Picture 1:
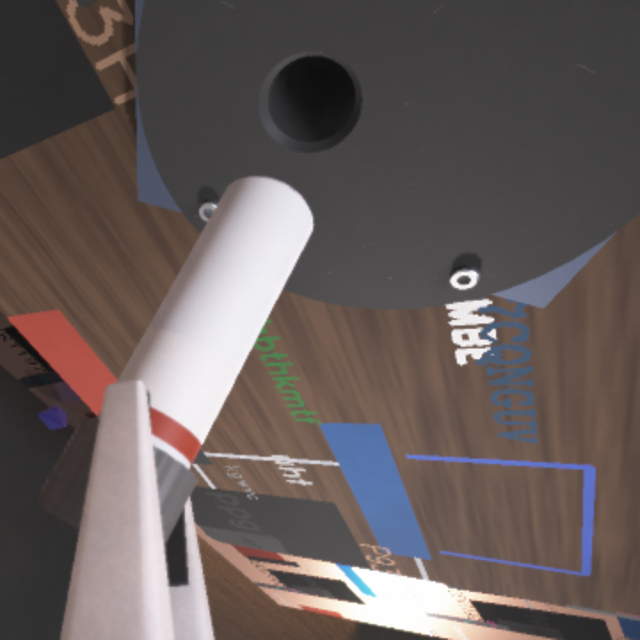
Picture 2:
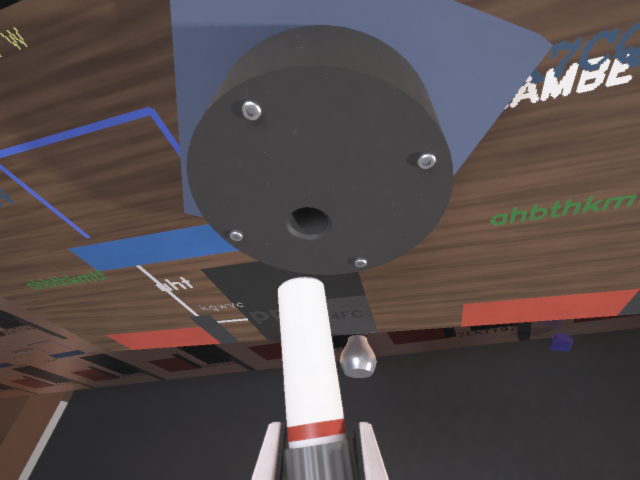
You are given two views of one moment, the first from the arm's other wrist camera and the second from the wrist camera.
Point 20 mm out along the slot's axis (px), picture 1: [280, 169]
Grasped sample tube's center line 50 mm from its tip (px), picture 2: [319, 456]
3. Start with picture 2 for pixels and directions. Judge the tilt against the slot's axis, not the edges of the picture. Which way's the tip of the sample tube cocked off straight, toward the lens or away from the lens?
Toward
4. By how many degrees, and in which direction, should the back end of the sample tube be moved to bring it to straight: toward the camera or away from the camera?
9°, toward the camera
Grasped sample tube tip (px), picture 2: [300, 286]
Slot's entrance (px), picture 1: [308, 105]
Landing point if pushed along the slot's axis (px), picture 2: [307, 222]
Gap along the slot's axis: 31 mm
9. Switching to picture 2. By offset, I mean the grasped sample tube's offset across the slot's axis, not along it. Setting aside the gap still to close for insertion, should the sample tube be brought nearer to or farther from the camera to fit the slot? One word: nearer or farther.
farther
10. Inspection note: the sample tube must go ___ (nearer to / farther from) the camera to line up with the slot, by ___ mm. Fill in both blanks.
Farther from, 1 mm
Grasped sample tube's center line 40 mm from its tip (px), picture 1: [160, 411]
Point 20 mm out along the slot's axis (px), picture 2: [304, 262]
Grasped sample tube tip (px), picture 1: [269, 209]
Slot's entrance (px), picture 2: [308, 224]
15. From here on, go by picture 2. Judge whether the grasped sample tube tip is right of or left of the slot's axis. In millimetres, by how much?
Left, 1 mm
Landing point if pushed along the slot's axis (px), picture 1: [315, 103]
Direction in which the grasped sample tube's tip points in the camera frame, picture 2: [-0.13, -0.85, 0.51]
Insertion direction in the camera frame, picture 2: [0.05, -0.76, 0.65]
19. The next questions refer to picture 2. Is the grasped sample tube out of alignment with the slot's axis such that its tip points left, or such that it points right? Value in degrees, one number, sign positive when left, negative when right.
12
